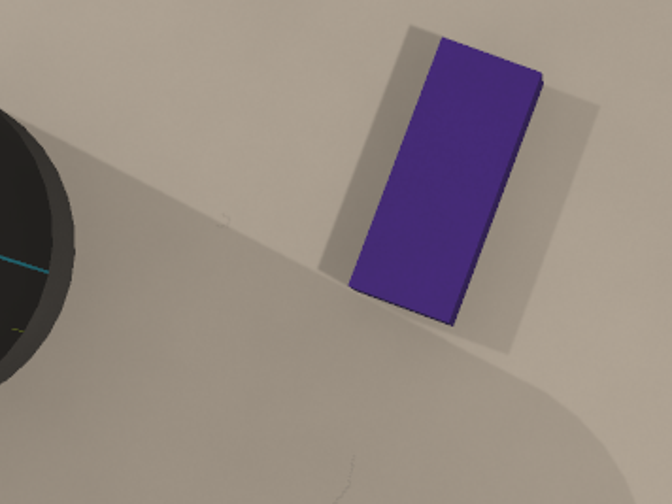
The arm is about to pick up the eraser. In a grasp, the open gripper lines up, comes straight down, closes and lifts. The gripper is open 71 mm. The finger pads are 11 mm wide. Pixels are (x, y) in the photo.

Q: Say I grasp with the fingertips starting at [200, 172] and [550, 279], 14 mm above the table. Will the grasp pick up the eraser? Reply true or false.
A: false
